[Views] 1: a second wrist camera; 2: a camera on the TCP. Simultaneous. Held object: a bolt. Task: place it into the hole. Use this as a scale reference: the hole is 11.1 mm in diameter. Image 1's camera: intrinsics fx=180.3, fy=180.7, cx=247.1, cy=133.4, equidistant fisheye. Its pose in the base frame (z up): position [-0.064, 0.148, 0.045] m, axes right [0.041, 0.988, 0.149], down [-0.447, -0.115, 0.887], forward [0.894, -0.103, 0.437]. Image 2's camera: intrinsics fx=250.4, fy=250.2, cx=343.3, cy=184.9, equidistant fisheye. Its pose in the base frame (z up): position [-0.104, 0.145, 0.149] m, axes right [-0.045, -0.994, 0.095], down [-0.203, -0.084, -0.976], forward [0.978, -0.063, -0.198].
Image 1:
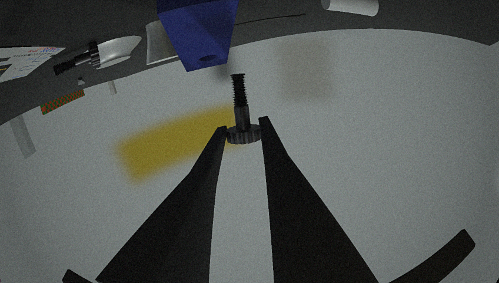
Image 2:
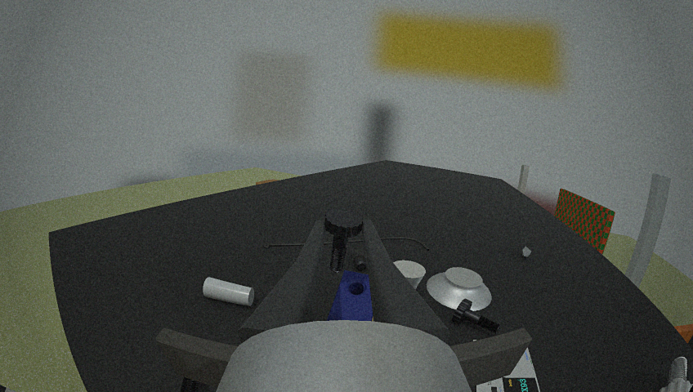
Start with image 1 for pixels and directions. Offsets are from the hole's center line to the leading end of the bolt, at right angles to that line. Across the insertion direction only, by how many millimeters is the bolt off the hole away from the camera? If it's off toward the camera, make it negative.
+6.6 mm
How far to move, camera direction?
6.6 mm toward the camera.
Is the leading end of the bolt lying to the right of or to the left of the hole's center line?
right
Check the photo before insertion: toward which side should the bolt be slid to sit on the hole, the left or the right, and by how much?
The left, 15.6 mm
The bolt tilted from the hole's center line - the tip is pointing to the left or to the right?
right
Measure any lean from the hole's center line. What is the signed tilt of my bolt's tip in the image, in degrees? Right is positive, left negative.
6°
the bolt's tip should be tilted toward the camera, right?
no
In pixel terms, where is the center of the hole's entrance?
(208, 60)
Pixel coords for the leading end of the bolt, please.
(237, 74)
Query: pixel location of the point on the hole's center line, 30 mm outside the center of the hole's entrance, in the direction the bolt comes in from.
(218, 107)
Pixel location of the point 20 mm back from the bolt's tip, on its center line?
(241, 105)
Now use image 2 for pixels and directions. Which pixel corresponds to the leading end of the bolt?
(336, 268)
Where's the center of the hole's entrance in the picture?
(356, 287)
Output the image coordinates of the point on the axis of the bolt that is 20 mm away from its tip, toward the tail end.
(339, 245)
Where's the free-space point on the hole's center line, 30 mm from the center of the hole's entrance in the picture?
(358, 260)
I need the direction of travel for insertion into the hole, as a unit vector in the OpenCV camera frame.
[0.00, 0.84, 0.54]
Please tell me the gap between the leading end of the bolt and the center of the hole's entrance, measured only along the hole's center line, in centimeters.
1.13
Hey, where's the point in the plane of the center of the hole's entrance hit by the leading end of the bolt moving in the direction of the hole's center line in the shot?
(336, 277)
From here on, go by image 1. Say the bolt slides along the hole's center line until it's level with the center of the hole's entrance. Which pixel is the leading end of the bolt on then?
(233, 58)
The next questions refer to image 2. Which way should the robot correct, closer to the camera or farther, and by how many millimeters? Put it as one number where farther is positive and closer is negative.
-8.7 mm
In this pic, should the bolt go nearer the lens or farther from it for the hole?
Nearer
